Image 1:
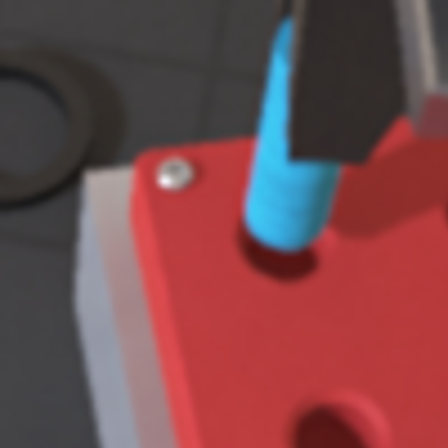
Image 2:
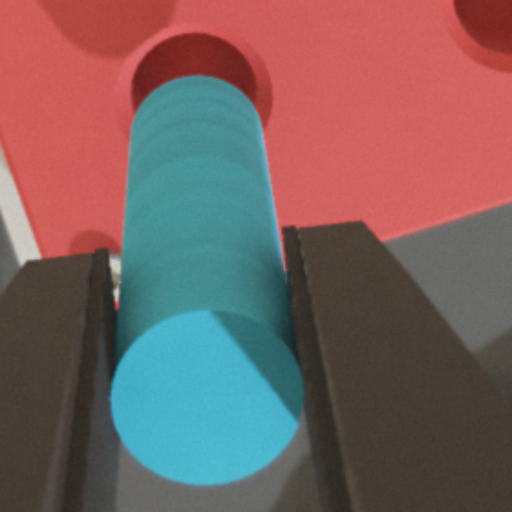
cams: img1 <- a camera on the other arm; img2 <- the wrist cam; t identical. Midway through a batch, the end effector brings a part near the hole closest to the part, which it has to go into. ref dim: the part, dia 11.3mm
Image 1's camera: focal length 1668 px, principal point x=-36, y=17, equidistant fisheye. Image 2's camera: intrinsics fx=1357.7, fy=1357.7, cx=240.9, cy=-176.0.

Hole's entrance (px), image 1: x=286, y=239
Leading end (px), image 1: x=286, y=213
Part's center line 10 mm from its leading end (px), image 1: x=296, y=172
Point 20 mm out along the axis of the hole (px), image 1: x=307, y=160
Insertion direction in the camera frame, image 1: [0.02, 0.62, 0.78]
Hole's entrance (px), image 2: x=194, y=98
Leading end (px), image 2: x=196, y=138
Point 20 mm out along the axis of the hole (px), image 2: x=198, y=194
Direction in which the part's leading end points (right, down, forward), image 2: [-0.05, -0.19, 0.98]
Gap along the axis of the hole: 7.0 mm
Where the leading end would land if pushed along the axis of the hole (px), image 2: x=195, y=108
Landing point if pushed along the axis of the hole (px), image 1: x=279, y=239

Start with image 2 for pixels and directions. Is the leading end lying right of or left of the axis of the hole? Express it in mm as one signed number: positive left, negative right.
-0.1
